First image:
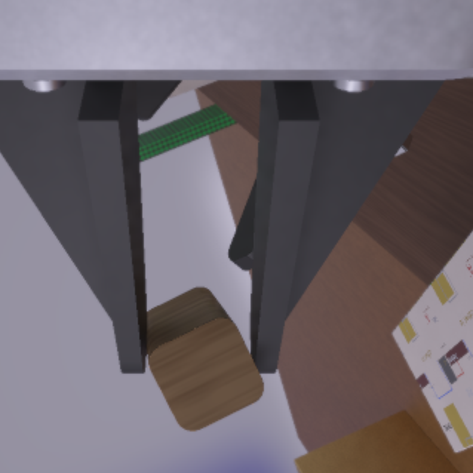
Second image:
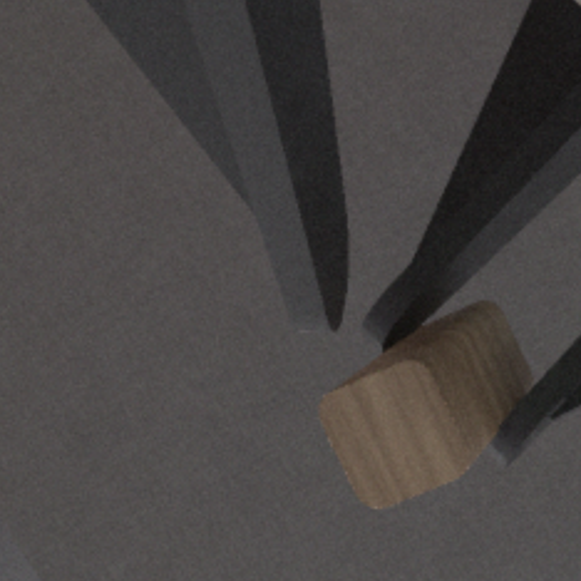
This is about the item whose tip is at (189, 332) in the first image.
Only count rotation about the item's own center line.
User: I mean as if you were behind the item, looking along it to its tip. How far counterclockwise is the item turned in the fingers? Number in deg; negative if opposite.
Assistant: 26

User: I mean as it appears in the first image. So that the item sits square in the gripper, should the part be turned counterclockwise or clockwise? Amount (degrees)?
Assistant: Clockwise, 26 degrees
